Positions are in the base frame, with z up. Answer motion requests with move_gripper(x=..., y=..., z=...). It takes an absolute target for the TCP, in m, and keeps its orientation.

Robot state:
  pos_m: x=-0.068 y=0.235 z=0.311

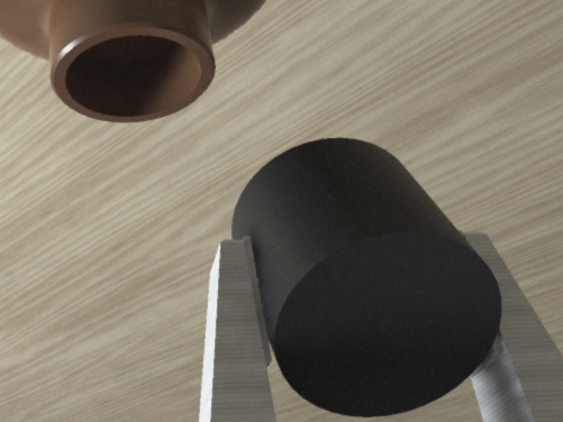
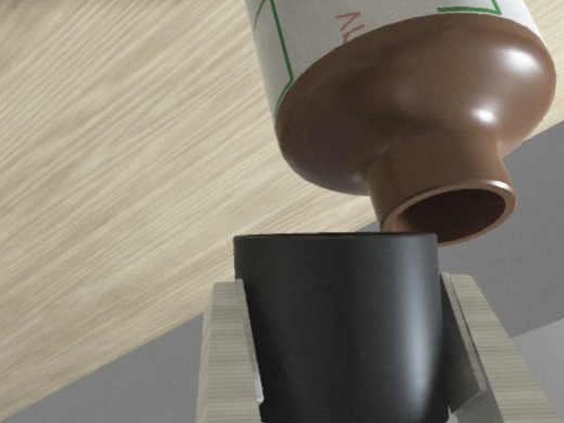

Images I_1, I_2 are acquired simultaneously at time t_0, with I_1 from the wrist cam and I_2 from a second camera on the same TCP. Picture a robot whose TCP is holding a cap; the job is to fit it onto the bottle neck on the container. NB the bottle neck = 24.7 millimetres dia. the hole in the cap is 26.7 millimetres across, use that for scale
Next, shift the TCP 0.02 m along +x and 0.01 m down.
move_gripper(x=-0.048, y=0.235, z=0.301)
